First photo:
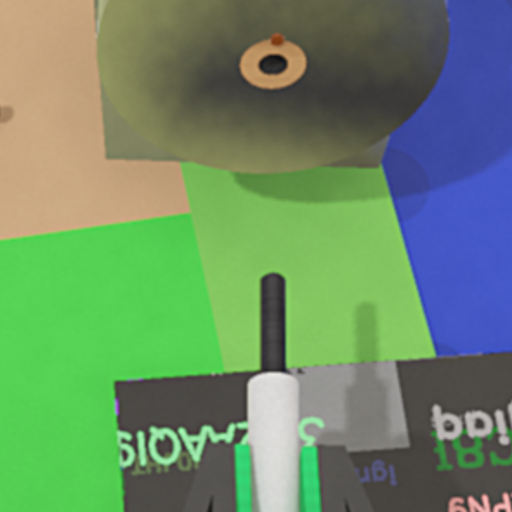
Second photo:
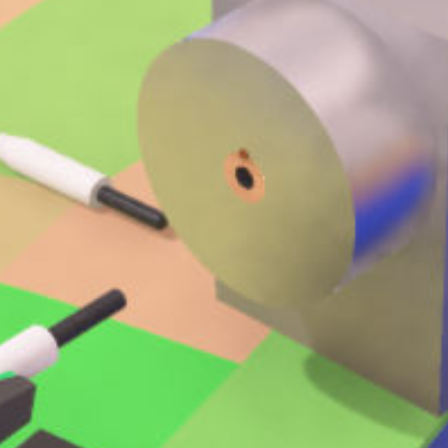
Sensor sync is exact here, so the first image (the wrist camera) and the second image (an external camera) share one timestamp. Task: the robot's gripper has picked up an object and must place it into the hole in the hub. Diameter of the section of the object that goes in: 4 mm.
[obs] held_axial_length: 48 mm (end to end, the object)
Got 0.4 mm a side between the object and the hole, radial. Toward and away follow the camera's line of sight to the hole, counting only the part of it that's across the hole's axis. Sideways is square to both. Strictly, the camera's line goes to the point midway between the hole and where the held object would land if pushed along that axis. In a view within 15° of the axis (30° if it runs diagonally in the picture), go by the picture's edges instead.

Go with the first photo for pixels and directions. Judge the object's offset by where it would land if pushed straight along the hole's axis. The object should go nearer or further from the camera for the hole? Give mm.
Nearer, 8.2 mm.
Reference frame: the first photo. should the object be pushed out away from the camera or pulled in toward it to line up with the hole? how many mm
pulled in toward the camera, 8.2 mm
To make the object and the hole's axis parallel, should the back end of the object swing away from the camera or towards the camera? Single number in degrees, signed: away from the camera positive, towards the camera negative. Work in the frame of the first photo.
1
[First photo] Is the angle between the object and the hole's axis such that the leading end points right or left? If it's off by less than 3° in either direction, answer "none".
none
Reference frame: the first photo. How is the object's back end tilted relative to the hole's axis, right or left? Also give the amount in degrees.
0°
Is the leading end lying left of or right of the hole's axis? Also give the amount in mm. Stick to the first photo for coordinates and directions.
0.2 mm left
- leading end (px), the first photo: (272, 277)
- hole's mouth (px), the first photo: (273, 64)
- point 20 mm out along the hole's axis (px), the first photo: (273, 174)
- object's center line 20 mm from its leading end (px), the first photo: (273, 396)
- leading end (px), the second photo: (120, 297)
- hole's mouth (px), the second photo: (244, 177)
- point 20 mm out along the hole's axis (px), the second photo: (166, 225)
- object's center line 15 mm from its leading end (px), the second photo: (56, 336)
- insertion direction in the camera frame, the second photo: [0.62, -0.36, 0.70]
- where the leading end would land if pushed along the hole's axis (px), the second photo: (247, 217)
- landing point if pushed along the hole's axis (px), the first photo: (272, 102)
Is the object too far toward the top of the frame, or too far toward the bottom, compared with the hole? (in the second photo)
Too far toward the bottom
